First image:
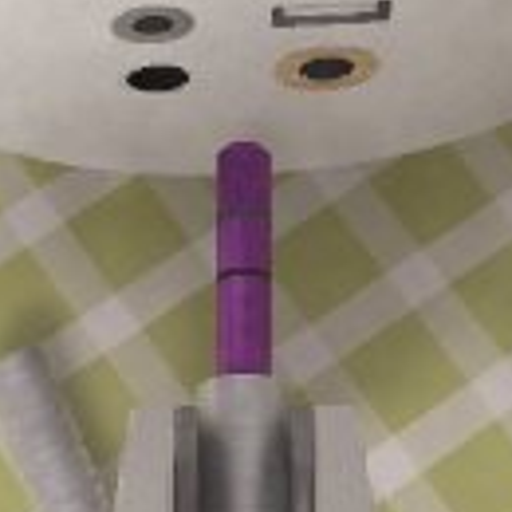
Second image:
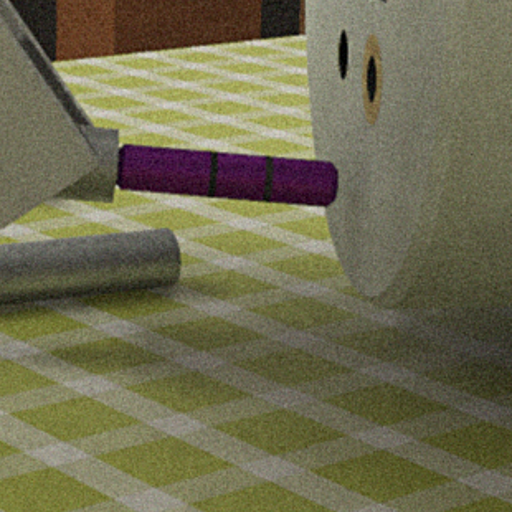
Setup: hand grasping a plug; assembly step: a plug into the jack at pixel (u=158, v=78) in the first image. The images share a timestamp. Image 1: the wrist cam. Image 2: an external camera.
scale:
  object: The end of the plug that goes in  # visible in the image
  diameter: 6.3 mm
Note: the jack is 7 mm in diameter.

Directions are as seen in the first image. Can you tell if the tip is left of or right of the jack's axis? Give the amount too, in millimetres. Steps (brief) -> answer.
Tip at [244, 149], jack at [158, 78]
Gap along the axis ≈ 2.2 mm
Pushed straight in, it lands at [242, 132]
Its miss has a component of 80.8 px right
Scale that way ≈ 8.79 px/mm
Offset = 80.8 / 8.79 = 9.2 mm
=> 9.2 mm right

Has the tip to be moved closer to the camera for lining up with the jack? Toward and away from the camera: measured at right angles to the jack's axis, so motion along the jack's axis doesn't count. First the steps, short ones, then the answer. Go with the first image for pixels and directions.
The first image: tip at [244, 149], jack at [158, 78]
The second image: tip at [335, 185], jack at [343, 54]
Let g be the gap along the axis, d the offset away from the first image's camera, and s the offset to the right in the first image
s ≈ 9.2 mm
In the first image it looks 8.9 mm out along the axis: 0.9 g + 0.43 d - 0.01 s = 8.9
In the second image it looks 17.6 mm across the axis (down is positive): 0.99 d + 0.16 s = 17.6
Solving: g = 2.2 mm, d = 16.3 mm
=> yes

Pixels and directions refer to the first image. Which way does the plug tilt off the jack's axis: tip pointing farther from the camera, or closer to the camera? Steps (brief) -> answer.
Tip at [244, 149]
30 mm back along its center line: [244, 389]
If it were straight, that would be at [262, 395]
The difference has a component of 5.4 px closer to the camera
At about 2.39 px/mm, that's 5.4 / 2.39 = 2.3 mm
Its rear end leans asin(2.3 / 30) = 4° that way, so its tip points farther from the camera
=> farther

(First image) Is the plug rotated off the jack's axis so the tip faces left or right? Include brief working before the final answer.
Tip at [244, 149]
30 mm back along its center line: [244, 389]
If it were straight, that would be at [262, 395]
The difference has a component of 18.2 px left
At about 8.93 px/mm, that's 18.2 / 8.93 = 2.0 mm
Its rear end leans asin(2.0 / 30) = 4° that way, so its tip points right
=> right
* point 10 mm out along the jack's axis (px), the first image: [163, 162]
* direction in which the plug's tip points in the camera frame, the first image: [0.00, -0.94, 0.33]
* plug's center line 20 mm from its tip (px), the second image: [189, 172]
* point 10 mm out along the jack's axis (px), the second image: [272, 54]
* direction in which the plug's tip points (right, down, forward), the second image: [0.99, 0.08, 0.07]
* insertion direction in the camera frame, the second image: [0.99, -0.01, 0.12]
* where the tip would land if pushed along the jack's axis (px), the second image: [352, 184]

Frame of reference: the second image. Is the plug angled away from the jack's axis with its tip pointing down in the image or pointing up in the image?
down

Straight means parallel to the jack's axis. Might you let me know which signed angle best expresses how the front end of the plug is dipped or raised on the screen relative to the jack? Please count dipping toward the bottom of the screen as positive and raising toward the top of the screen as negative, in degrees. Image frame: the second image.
+5°
